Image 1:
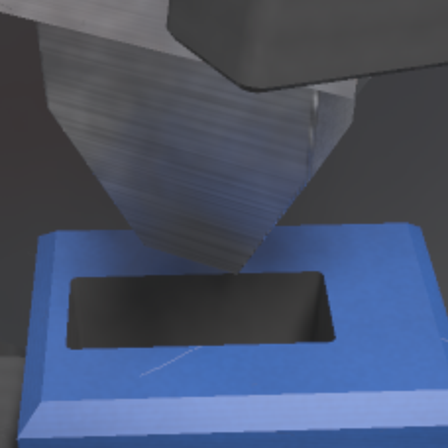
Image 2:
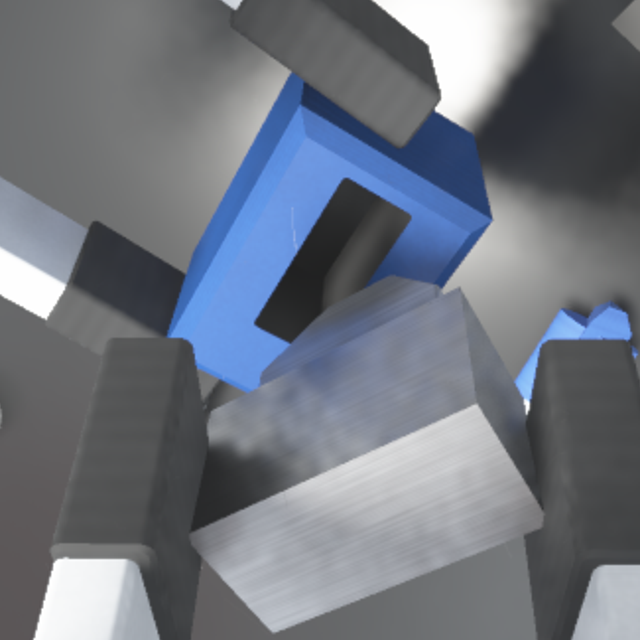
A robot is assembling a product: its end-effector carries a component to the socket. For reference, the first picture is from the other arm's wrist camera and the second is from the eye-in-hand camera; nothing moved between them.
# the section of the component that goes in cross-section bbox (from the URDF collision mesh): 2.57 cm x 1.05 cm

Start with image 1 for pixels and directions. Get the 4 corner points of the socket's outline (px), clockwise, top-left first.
x=70, y=277, x=323, y=271, x=336, y=342, x=65, y=349
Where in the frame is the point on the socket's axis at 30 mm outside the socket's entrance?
x=198, y=1
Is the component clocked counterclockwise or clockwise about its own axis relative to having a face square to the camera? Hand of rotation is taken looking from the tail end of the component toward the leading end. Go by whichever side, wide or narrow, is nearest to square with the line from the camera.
clockwise
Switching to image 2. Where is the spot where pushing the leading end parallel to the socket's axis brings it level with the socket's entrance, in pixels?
x=366, y=294
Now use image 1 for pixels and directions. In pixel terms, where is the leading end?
x=199, y=247
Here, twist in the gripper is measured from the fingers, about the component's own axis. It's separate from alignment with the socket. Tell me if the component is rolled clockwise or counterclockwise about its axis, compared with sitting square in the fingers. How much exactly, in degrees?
30° counterclockwise
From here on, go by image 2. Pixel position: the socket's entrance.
x=329, y=272
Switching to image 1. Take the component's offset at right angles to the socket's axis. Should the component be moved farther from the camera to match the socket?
No
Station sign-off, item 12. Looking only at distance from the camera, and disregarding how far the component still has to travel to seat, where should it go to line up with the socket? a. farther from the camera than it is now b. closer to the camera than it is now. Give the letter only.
b
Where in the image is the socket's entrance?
x=199, y=308
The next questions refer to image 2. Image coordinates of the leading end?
x=366, y=303
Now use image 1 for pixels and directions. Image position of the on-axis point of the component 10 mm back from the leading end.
x=198, y=159
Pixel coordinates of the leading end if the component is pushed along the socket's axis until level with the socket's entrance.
x=199, y=269
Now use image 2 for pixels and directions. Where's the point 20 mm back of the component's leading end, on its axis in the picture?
x=365, y=384
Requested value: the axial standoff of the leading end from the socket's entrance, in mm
2.8
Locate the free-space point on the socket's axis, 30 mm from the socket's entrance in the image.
x=321, y=394
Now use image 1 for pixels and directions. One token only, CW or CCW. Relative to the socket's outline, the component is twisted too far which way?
CW
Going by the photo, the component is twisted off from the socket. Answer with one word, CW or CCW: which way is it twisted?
CW
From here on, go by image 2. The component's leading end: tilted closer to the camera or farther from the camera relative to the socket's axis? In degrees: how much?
0°
